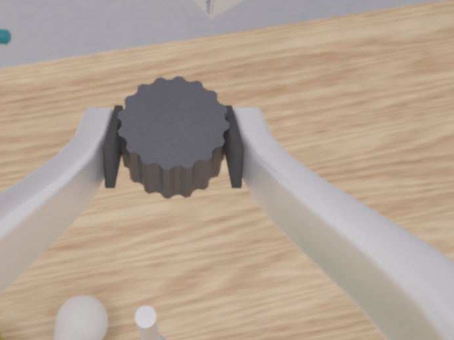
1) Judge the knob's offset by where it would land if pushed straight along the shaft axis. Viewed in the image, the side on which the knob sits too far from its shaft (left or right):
Right
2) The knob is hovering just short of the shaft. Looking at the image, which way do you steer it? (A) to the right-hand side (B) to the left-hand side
B
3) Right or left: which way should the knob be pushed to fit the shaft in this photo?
It should be pushed to the left.
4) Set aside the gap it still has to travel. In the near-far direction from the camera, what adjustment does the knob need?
Move it nearer the camera.
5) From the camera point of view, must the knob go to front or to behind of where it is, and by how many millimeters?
To front, 33 mm
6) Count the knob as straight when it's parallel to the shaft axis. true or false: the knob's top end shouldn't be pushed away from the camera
true
